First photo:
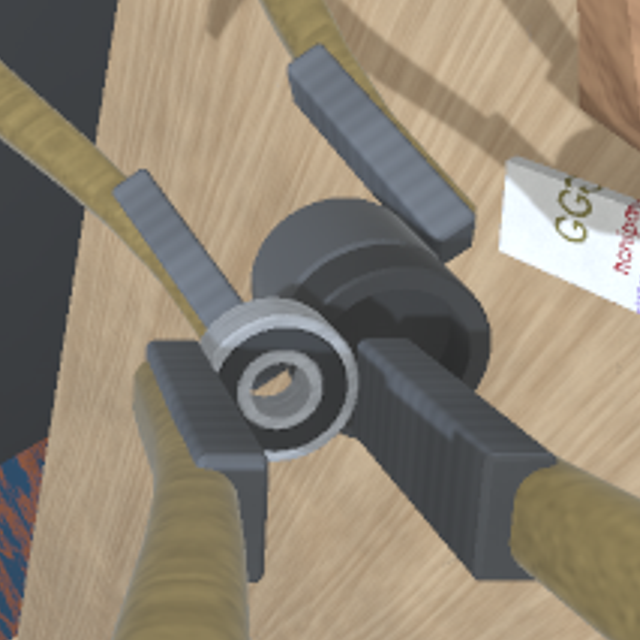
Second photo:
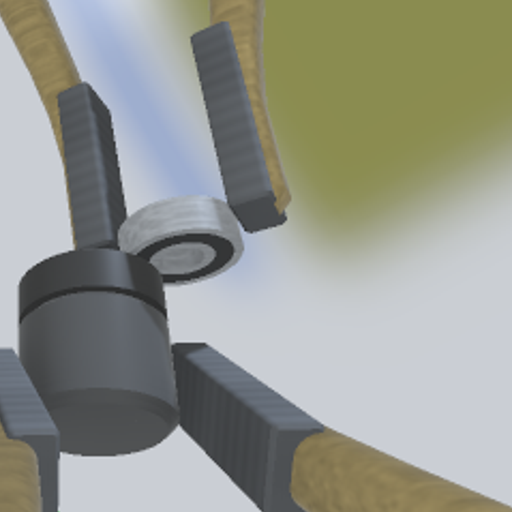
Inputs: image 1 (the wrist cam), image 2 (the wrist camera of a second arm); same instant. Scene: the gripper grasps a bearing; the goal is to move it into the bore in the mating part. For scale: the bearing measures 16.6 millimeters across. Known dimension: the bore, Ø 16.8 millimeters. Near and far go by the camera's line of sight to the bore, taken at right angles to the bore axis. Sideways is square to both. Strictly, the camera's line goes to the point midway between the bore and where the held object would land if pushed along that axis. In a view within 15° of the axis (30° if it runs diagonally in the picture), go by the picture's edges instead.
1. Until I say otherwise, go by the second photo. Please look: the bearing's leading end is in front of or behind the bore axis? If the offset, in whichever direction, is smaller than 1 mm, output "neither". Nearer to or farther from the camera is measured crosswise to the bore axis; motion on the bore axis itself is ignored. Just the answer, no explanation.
in front

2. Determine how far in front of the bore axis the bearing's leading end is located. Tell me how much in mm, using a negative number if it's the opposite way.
3.8

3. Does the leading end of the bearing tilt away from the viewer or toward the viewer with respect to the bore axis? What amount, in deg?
5 degrees away

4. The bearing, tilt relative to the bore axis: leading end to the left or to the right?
right

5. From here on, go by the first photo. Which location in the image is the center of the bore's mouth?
[393, 358]

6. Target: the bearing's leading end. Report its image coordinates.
[266, 369]

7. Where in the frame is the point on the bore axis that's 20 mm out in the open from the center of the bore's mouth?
[466, 461]

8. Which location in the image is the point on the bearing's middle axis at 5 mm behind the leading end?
[278, 388]

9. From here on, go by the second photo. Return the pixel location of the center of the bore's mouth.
[88, 288]

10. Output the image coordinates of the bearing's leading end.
[181, 259]

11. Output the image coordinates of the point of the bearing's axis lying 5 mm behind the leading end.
[176, 230]

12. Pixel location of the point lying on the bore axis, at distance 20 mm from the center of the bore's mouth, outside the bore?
[83, 189]

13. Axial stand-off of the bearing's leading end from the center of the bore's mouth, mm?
1.0 mm

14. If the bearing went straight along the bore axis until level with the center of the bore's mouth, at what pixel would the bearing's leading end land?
[182, 265]

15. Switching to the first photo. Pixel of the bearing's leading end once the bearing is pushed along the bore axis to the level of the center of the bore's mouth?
[264, 365]

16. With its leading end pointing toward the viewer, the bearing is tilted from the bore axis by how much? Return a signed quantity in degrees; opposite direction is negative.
-5

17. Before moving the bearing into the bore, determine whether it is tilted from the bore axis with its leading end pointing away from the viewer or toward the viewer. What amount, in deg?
5 degrees away
